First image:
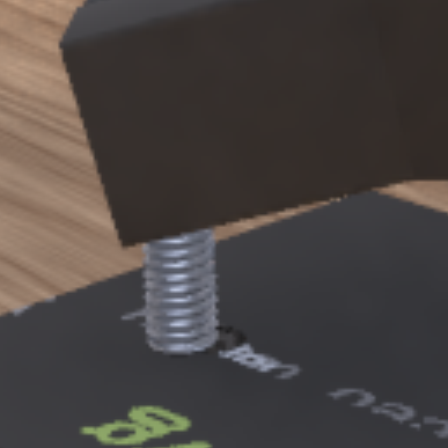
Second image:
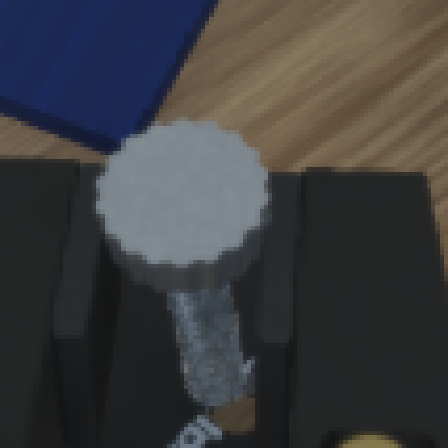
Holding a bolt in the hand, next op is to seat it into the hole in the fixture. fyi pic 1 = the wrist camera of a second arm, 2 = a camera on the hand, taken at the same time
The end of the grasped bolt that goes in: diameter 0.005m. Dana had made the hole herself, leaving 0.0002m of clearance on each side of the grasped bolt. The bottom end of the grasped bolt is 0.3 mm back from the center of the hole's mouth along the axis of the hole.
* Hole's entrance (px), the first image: (207, 337)
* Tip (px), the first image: (182, 342)
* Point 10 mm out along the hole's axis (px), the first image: (212, 198)
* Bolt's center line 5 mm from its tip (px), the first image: (179, 274)
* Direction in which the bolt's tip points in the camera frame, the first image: [0.09, 0.84, 0.53]
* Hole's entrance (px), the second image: (239, 402)
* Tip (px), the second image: (216, 382)
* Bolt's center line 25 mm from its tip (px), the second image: (188, 226)
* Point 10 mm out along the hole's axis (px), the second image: (236, 354)
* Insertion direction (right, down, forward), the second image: [-0.01, 0.48, 0.87]
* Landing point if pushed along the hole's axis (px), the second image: (216, 383)
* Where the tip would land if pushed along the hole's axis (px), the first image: (182, 346)
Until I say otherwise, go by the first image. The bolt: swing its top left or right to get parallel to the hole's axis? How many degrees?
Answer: Right, 4 degrees
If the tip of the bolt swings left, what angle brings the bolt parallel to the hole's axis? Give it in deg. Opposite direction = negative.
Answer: 4
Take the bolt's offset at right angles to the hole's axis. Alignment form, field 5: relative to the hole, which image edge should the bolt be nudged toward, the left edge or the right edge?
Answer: Right edge
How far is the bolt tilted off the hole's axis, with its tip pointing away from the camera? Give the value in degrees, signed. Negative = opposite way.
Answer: 2
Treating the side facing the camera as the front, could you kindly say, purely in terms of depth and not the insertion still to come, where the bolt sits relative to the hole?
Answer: In front of it
